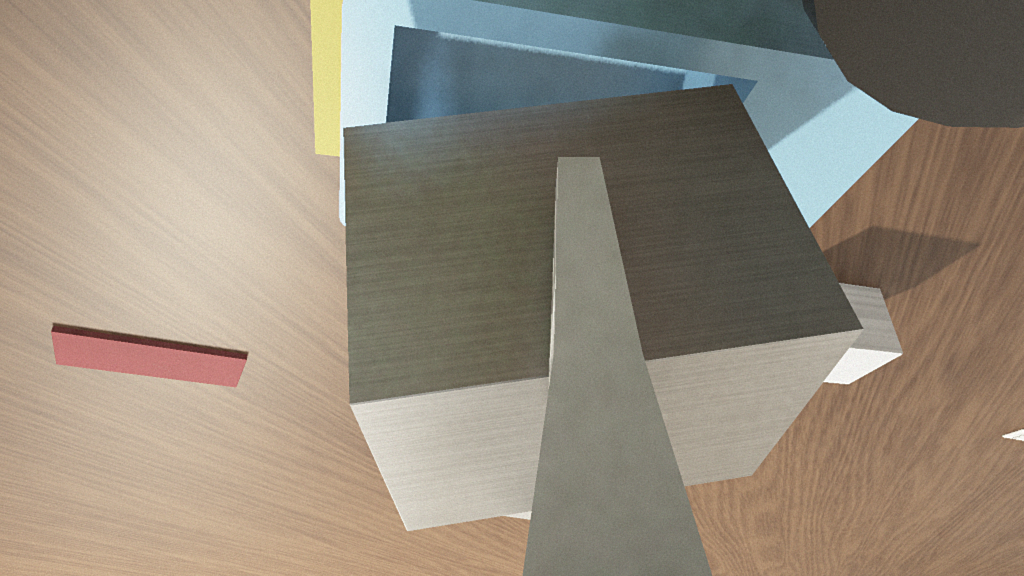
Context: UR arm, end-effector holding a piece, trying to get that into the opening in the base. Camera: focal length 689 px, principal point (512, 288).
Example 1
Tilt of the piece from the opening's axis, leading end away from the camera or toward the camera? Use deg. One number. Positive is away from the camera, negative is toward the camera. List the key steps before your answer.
Leading end at (538, 210)
10 mm back along its center line: (550, 259)
If it were straight, that would be at (542, 263)
The difference has a component of 2.7 px toward the camera
At about 3.58 px/mm, that's 2.7 / 3.58 = 0.8 mm
Its rear end leans asin(0.8 / 10) = 5° that way, so its leading end points away from the camera
Answer: +5

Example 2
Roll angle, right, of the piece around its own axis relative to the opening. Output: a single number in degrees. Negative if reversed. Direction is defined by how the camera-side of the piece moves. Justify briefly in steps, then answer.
Across its leading end, its midline runs from (371, 230) to (699, 189)
Matched to the opening, that would run from (368, 205) to (688, 214)
So it's rolled about 13° left
Answer: -13

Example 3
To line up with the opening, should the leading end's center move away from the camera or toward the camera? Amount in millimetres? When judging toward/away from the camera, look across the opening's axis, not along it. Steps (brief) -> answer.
Leading end at (538, 210), opening at (547, 155)
Gap along the axis ≈ 11.5 mm
Pushed straight in, it lands at (534, 154)
Its miss has a component of 2.2 px toward the camera
Scale that way ≈ 4.02 px/mm
Offset = 2.2 / 4.02 = 0.5 mm
Answer: 0.5 mm away

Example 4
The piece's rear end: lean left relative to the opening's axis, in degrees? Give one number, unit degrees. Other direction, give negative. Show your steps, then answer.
Leading end at (538, 210)
10 mm back along its center line: (550, 259)
If it were straight, that would be at (542, 263)
The difference has a component of 8.2 px right
At about 6.67 px/mm, that's 8.2 / 6.67 = 1.2 mm
Its rear end leans asin(1.2 / 10) = 7° that way, so its leading end points left
Answer: -7

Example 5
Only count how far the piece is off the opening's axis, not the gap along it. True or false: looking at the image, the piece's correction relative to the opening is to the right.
True

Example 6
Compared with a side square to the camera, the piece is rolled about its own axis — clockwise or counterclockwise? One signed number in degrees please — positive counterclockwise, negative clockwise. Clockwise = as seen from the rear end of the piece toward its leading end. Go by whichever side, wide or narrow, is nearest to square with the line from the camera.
-10
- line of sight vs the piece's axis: 49 degrees
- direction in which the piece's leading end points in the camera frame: [-0.16, -0.80, 0.57]
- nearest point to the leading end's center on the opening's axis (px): (552, 210)
